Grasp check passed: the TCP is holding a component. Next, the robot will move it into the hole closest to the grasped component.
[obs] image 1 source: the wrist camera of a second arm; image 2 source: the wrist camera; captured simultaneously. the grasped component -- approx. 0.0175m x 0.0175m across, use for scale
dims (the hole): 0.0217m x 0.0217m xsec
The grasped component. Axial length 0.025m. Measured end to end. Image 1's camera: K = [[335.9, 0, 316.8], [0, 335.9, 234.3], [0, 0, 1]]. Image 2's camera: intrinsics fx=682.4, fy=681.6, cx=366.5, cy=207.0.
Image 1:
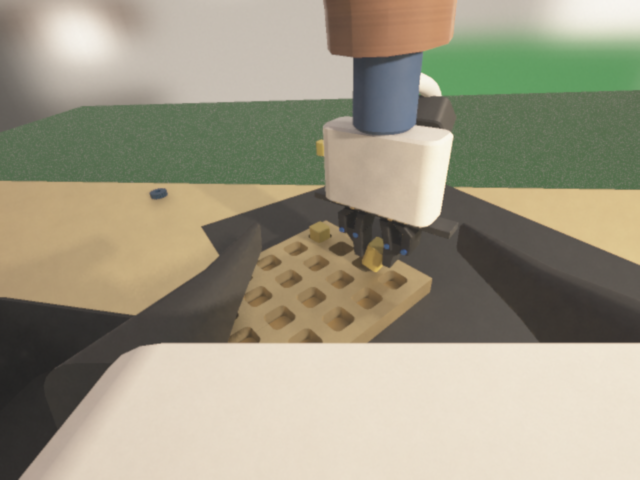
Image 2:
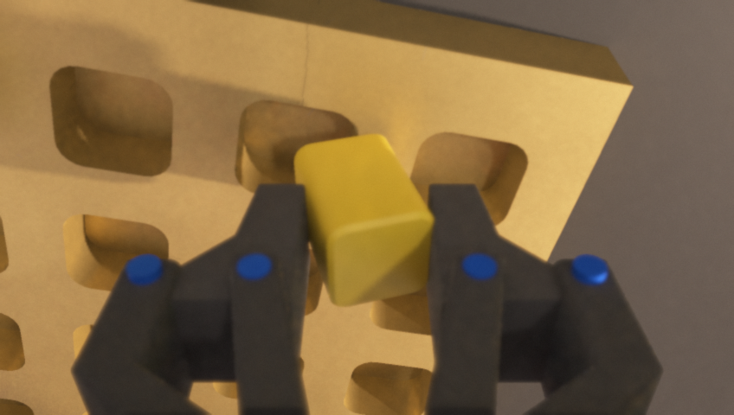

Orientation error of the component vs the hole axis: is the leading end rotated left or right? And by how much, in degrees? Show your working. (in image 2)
Leading end at [341, 176]
20 mm back along its center line: [373, 244]
If it were straight, that would be at [337, 247]
The difference has a component of 35.5 px right
At about 6.1 px/mm, that's 35.5 / 6.1 = 5.8 mm
Its tail end leans asin(5.8 / 20) = 17° that way, so its leading end points left
=> Left, 17°
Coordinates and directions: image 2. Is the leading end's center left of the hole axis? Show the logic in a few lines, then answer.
Leading end at [341, 176], hole at [294, 154]
Gap along the axis ≈ 4.9 mm
Pushed straight in, it lands at [342, 161]
Its miss has a component of 48.5 px right
Scale that way ≈ 5.25 px/mm
Offset = 48.5 / 5.25 = 9.2 mm
=> No
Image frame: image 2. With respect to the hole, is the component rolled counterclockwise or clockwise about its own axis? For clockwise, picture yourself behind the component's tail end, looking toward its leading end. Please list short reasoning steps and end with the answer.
Across its leading end, its midline runs from [299, 183] to [382, 169]
Matched to the hole, that would run from [300, 176] to [381, 176]
So it's rolled about 11° counterclockwise
=> Counterclockwise
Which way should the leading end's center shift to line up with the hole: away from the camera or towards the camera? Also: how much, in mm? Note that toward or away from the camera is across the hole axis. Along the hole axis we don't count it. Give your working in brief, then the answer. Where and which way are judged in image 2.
Image 2: leading end at [341, 176], hole at [294, 154]
Image 1: leading end at [372, 263], hole at [365, 263]
Let g be the gap along the axis, d the offset away from image 2's camera, and s the offset to the right in image 2
s ≈ 9.2 mm
In image 2 it looks 2.6 mm out along the axis: 0.56 g + 0.83 d - 0.05 s = 2.6
In image 1 it looks 0.1 mm out along the axis: 0.79 g - 0.49 d - 0.38 s = 0.1
Solving: g = 4.8 mm, d = 0.4 mm
=> Towards, 0.4 mm
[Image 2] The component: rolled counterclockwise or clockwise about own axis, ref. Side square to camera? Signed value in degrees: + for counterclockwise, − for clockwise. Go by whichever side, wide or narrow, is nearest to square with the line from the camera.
-19
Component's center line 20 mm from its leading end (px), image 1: [379, 248]
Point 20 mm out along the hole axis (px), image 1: [365, 246]
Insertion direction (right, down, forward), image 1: [0.06, 0.83, 0.55]
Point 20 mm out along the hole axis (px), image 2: [283, 221]
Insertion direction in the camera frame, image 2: [0.00, -0.62, 0.79]
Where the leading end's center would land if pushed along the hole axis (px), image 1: [372, 267]
